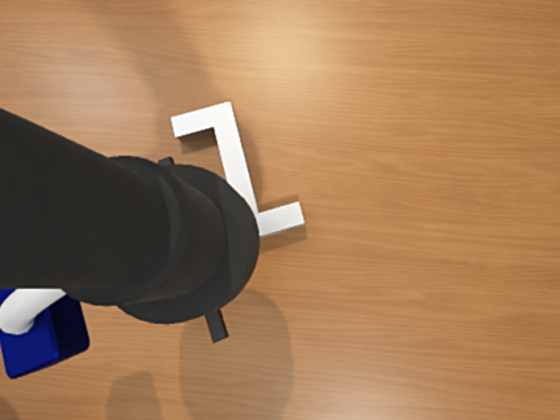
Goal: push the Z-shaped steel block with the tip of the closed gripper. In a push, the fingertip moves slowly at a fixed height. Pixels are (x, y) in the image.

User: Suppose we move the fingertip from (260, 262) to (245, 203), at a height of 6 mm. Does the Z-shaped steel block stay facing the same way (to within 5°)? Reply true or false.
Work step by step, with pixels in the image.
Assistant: In the image, it goes mostly up.
The center of mass is at (237, 171).
The push's line passes through the center of mass.
Pushing up, through the center of mass, slides it with almost no turn.
Answer: true
